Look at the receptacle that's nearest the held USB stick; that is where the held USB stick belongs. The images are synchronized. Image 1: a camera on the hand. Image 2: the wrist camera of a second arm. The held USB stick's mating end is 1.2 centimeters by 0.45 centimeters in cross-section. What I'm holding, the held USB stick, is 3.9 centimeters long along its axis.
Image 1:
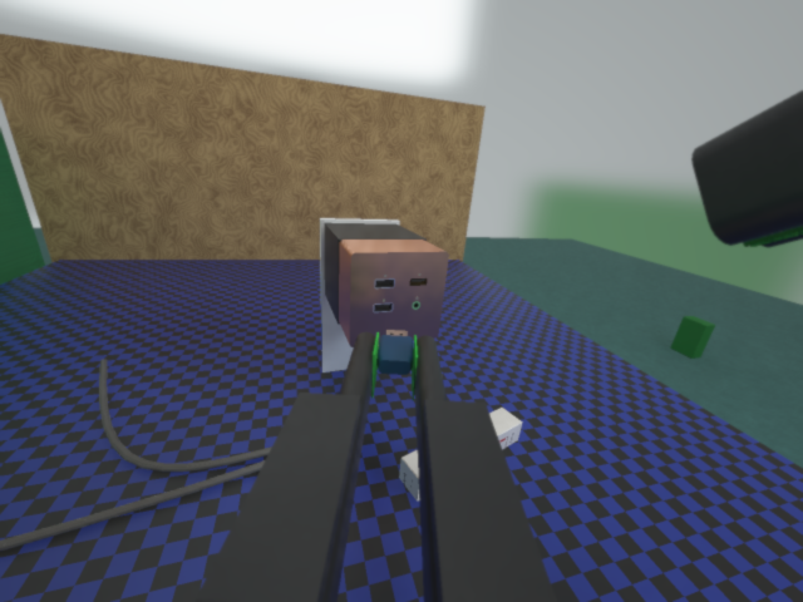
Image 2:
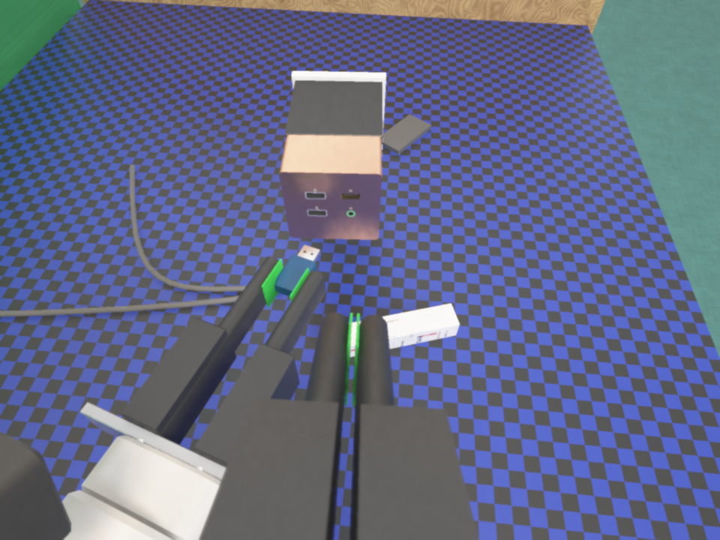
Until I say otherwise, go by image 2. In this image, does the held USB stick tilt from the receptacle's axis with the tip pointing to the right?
Yes
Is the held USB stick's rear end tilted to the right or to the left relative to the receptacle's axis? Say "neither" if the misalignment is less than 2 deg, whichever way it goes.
Left
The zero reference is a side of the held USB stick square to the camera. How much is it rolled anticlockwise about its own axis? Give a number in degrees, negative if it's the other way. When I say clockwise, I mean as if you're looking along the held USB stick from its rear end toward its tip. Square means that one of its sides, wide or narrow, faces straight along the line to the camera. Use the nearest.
25
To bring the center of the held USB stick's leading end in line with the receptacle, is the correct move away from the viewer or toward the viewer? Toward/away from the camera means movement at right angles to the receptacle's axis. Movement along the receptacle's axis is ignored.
Toward
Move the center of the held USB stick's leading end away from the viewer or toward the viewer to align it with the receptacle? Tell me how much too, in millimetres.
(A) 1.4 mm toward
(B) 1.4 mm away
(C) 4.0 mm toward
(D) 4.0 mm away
C
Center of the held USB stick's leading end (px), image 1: [396, 333]
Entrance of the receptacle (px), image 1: [383, 307]
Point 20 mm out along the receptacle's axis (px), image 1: [393, 320]
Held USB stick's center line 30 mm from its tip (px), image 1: [395, 358]
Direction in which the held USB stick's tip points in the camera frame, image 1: [0.01, -0.34, 0.94]
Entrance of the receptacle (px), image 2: [317, 212]
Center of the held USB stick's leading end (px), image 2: [312, 249]
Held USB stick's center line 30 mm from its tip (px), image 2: [291, 281]
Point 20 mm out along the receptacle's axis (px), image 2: [314, 234]
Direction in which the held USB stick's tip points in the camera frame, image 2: [0.38, -0.72, 0.58]
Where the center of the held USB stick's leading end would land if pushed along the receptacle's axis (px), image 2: [316, 216]
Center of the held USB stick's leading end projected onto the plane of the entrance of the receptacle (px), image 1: [381, 313]
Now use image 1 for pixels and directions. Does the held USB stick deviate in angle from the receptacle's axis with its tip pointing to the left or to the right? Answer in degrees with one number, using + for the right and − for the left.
21
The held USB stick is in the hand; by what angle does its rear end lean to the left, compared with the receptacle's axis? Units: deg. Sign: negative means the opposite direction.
21
